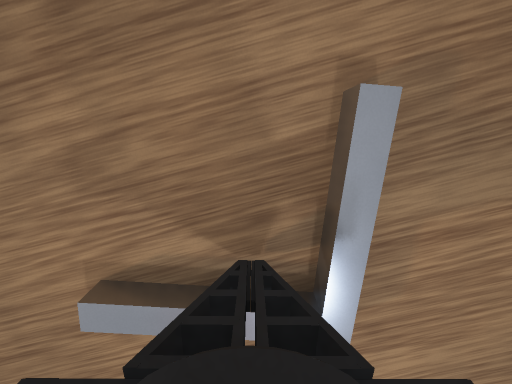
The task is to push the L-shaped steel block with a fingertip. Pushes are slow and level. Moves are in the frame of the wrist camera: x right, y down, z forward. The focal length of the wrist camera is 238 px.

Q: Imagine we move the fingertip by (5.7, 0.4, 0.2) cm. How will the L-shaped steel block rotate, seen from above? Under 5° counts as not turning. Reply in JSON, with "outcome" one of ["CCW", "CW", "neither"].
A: {"outcome": "neither"}
